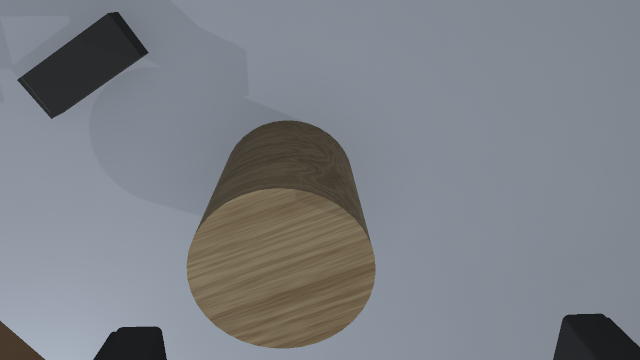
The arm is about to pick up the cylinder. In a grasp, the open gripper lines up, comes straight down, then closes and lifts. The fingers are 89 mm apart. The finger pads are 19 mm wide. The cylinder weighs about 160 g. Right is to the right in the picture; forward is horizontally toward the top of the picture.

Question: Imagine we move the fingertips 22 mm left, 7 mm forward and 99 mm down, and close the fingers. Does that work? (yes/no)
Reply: yes

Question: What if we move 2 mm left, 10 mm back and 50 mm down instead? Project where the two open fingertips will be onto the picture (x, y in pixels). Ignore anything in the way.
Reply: [205, 275] and [468, 269]

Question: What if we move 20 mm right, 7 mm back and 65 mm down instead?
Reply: [274, 243] and [517, 237]

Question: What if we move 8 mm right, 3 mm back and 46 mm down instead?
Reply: [234, 263] and [507, 256]

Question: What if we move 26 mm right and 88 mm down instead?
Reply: [290, 199] and [508, 195]

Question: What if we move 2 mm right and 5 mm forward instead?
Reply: [174, 344] and [566, 333]

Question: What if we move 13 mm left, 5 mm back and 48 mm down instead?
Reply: [168, 265] and [438, 258]
